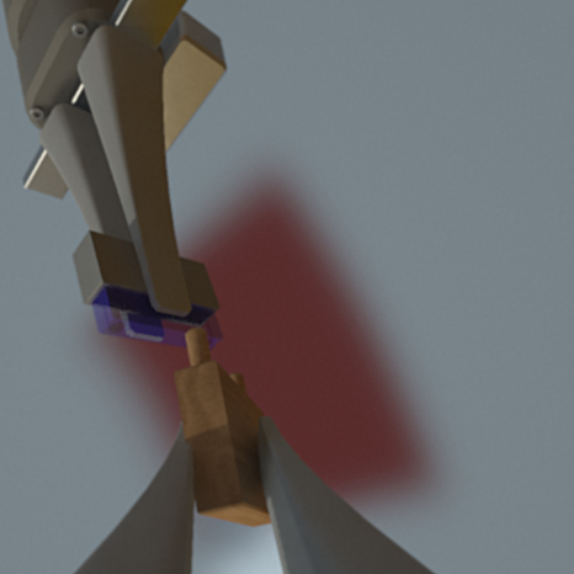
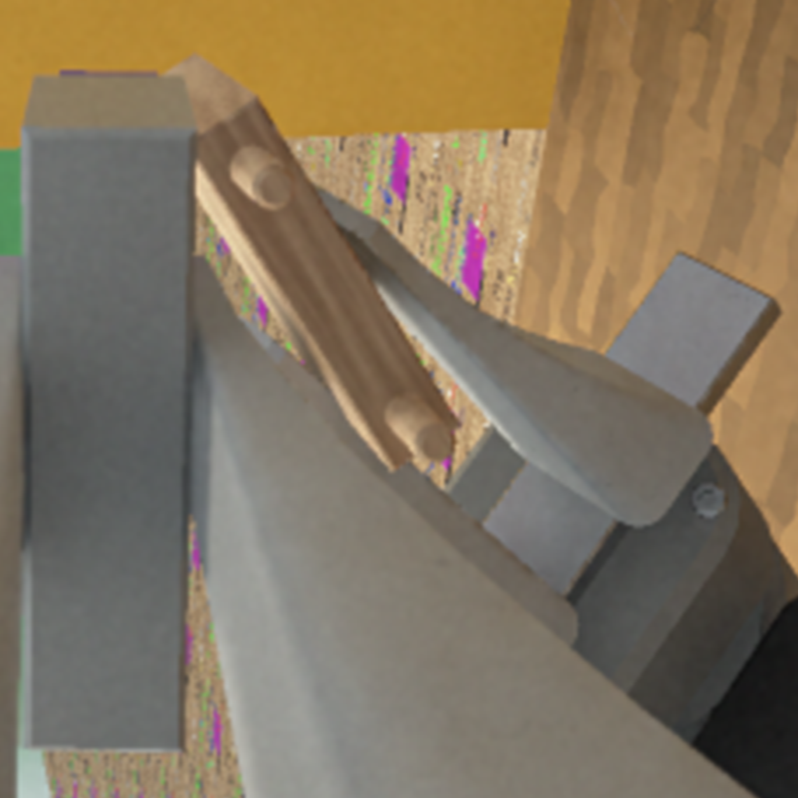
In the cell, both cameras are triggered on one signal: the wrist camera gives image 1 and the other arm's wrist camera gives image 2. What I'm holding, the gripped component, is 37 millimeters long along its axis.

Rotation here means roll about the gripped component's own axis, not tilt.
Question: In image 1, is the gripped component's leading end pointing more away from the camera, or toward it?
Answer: Away
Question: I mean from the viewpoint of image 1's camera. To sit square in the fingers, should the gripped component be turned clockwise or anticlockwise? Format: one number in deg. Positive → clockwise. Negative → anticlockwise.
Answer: 18
